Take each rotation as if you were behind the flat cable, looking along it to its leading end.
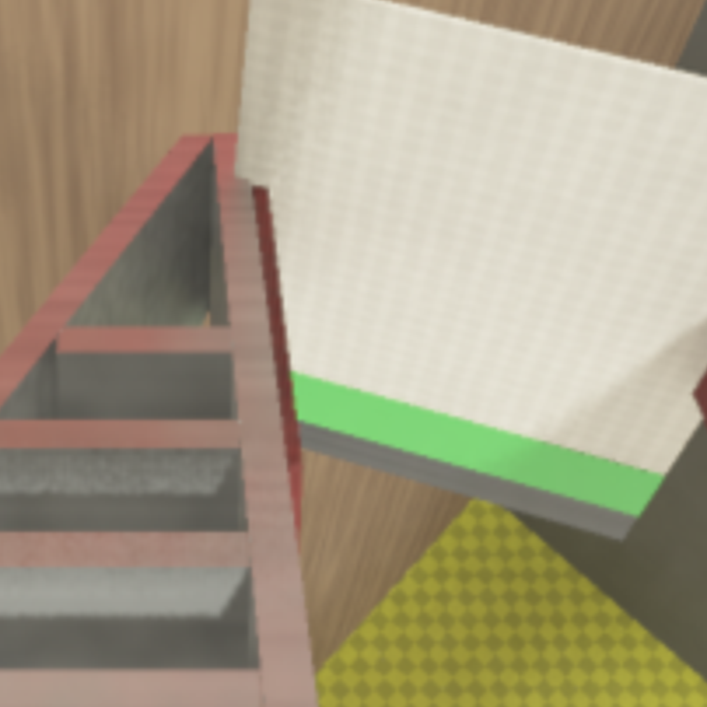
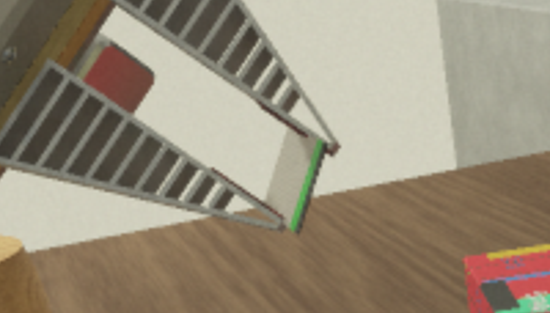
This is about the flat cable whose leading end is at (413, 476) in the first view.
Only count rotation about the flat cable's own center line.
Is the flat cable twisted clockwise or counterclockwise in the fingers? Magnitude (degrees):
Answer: 17° clockwise
